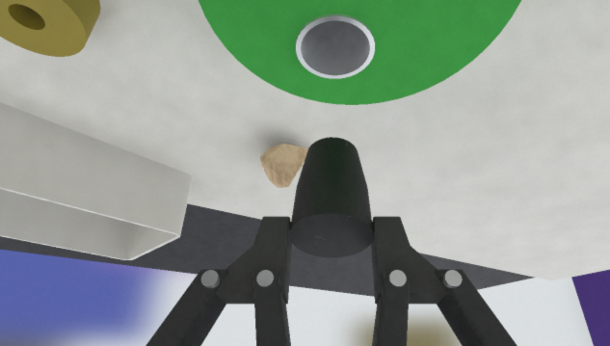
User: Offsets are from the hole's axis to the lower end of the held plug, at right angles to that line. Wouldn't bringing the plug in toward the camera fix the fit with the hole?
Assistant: Yes
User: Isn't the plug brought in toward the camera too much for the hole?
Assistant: No
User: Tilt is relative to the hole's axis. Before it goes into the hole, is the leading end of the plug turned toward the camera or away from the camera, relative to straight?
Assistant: away
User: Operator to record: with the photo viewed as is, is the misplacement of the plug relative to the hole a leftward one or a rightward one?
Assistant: Leftward
